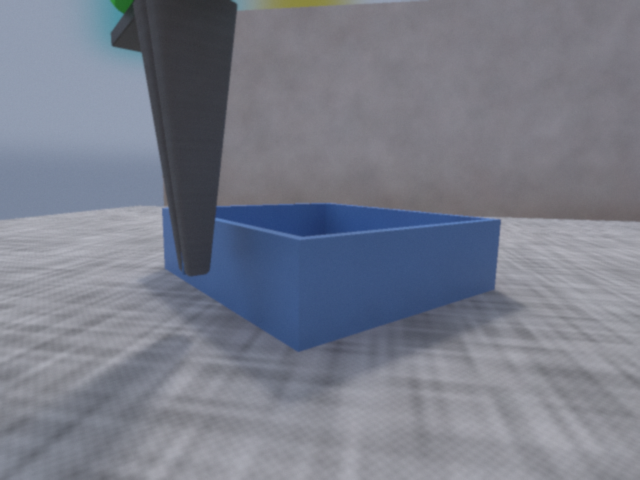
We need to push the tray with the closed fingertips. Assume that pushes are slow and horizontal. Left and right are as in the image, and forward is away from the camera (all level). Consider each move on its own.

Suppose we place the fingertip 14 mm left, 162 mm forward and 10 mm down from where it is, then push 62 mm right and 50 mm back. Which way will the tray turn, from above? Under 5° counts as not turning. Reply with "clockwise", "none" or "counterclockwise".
clockwise

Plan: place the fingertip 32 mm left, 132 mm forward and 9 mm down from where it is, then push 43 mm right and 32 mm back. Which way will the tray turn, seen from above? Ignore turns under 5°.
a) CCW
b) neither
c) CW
b

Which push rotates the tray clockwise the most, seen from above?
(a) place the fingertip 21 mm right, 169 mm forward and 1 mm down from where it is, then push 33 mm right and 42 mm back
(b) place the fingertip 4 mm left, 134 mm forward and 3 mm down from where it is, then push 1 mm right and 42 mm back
(a)

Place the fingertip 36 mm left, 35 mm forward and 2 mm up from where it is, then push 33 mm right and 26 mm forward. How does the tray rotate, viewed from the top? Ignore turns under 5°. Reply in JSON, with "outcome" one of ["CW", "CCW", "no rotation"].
{"outcome": "CW"}

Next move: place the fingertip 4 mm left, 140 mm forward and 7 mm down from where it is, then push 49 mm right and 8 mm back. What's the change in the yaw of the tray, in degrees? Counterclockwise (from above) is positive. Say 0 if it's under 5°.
-16

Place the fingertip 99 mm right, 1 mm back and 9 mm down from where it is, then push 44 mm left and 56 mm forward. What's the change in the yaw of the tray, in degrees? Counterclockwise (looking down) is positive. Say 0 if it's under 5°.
0

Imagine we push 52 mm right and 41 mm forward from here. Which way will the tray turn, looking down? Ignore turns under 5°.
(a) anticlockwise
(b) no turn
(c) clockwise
a

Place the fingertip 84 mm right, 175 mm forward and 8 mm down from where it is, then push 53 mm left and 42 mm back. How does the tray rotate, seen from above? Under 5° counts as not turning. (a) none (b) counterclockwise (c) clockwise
b

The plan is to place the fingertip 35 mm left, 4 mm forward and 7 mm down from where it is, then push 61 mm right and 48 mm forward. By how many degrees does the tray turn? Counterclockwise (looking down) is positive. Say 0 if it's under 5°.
0

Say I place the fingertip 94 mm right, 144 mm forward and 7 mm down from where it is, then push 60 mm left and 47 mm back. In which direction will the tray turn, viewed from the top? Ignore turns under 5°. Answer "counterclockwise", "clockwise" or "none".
counterclockwise
